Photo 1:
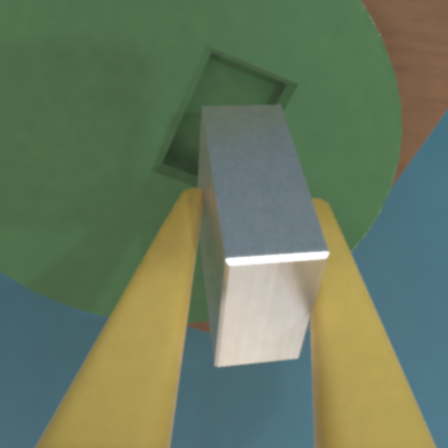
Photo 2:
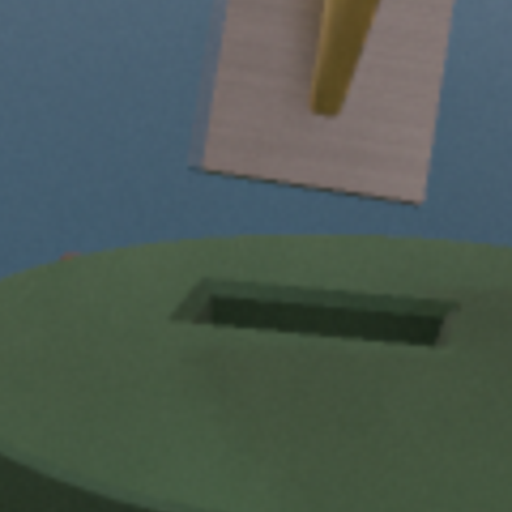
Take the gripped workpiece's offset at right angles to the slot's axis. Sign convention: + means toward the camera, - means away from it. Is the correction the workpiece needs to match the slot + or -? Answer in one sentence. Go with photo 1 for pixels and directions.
The correction is -.

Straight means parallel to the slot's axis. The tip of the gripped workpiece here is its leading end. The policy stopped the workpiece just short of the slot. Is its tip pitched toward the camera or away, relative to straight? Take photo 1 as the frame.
Its tip is pitched toward the camera.

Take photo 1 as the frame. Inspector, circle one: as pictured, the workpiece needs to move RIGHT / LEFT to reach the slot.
Left

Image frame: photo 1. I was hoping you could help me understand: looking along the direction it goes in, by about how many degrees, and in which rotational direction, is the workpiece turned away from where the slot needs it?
19° counterclockwise

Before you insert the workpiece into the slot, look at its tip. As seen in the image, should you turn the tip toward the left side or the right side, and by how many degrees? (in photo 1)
The right side, 11 degrees
